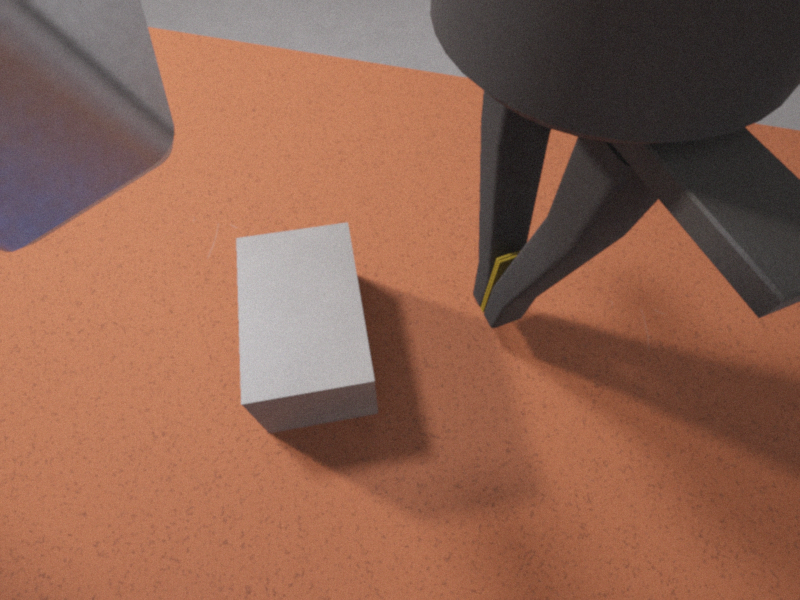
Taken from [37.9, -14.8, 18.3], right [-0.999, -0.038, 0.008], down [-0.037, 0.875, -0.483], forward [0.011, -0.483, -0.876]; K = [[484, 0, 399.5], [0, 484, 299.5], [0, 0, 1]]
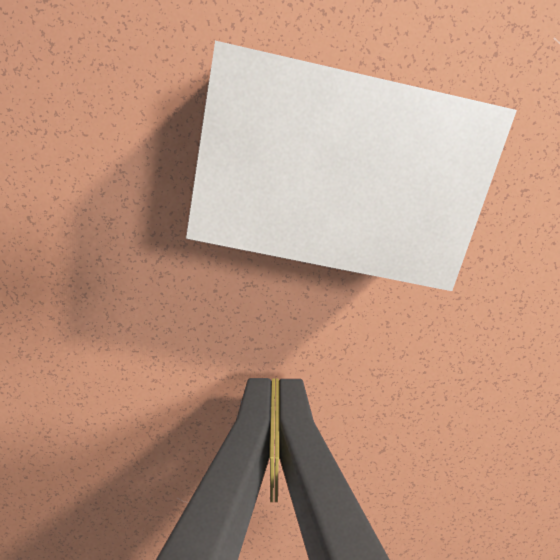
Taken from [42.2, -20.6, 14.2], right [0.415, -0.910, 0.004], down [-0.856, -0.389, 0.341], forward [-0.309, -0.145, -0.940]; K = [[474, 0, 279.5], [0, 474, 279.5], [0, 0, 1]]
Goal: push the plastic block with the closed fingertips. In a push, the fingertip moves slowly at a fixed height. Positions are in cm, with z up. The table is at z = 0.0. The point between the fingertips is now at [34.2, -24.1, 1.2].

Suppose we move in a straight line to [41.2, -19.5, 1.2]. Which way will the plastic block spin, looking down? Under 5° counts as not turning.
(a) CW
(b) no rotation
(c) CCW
a
